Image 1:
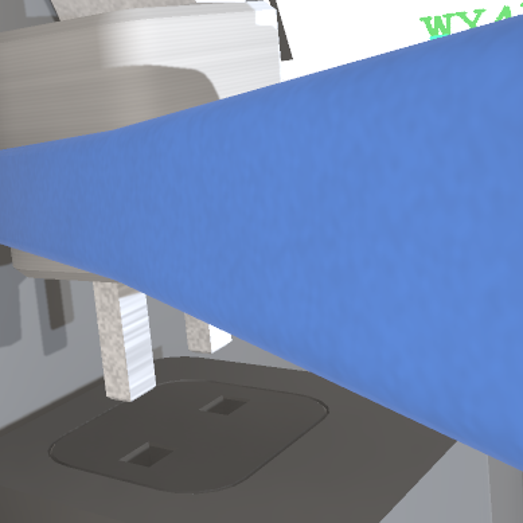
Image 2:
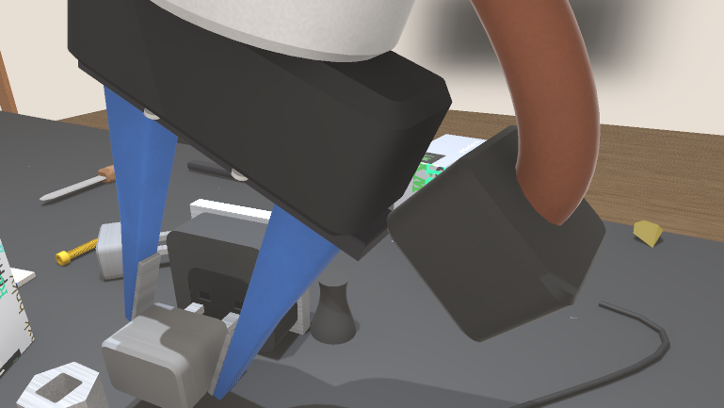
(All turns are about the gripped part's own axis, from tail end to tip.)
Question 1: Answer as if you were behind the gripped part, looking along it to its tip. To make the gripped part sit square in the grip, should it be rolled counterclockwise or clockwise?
clockwise

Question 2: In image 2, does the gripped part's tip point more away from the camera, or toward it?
away
